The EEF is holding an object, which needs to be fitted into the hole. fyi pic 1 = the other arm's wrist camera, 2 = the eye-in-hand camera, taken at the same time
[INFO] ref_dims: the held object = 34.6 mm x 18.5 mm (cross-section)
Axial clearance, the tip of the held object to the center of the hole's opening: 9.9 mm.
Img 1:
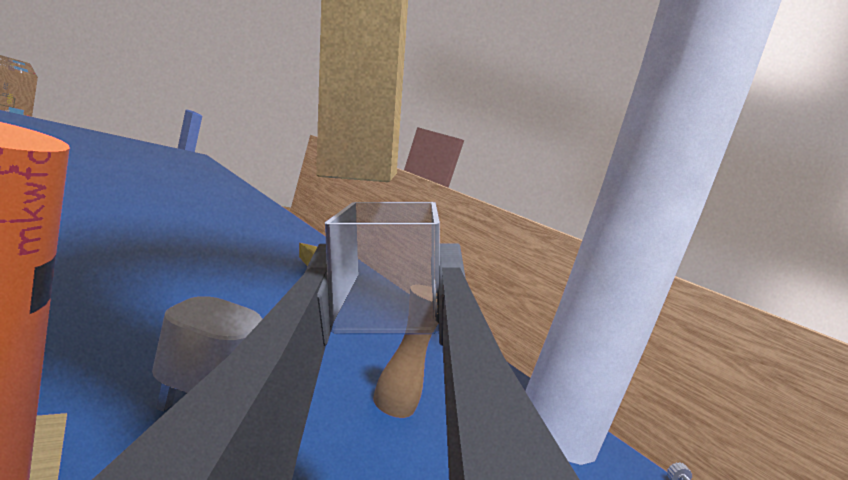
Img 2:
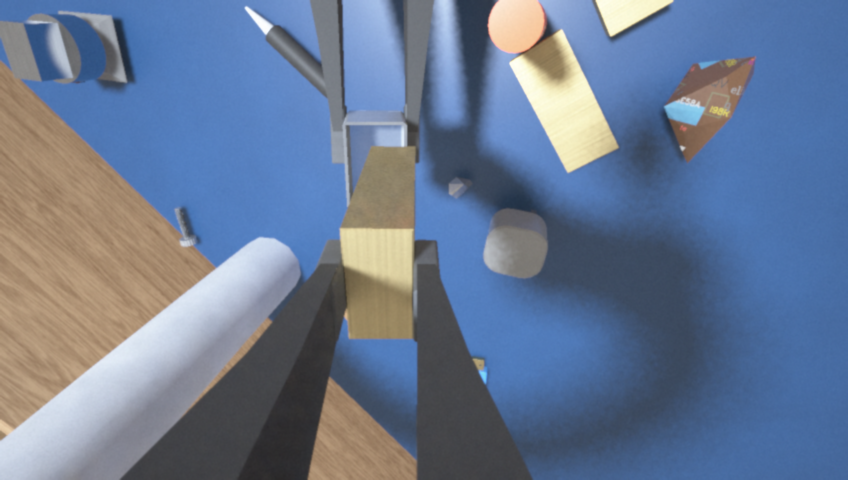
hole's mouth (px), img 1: [388, 211]
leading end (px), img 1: [361, 175]
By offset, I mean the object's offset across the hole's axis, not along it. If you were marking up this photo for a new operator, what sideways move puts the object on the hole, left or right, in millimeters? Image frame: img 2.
Left, 8 mm
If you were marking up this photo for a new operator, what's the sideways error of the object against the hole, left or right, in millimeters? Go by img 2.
Right, 8 mm
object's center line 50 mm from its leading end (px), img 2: [386, 234]
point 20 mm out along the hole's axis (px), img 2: [375, 185]
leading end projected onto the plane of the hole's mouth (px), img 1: [362, 209]
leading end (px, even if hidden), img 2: [394, 185]
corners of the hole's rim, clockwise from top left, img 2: [345, 124], [404, 125], [403, 212], [350, 213]
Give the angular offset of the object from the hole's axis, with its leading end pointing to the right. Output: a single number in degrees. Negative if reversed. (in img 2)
+5
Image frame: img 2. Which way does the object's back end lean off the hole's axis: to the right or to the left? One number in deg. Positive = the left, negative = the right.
+5
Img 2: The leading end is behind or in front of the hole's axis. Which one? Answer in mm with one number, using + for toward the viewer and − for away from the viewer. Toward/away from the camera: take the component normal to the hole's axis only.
-3
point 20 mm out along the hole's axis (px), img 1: [387, 139]
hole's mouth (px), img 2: [376, 171]
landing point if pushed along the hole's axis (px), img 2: [393, 178]
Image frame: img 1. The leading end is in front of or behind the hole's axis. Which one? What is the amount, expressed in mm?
behind, 4 mm
